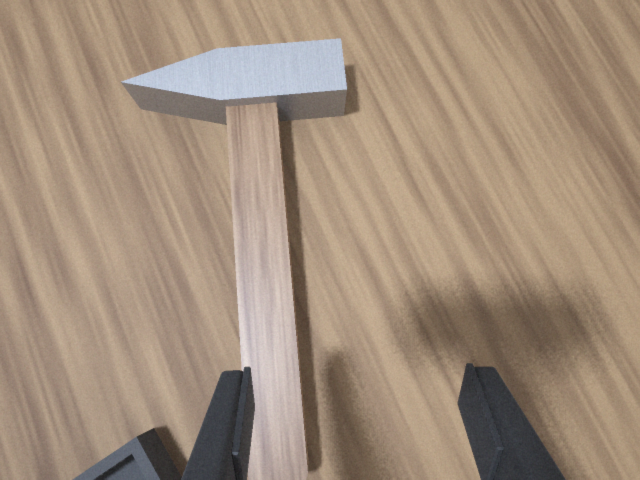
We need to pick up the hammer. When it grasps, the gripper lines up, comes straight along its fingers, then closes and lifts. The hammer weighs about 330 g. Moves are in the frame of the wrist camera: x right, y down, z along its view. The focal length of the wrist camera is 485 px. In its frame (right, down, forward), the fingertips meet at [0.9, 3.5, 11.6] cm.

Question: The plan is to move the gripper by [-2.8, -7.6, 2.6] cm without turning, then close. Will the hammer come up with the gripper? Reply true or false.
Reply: false
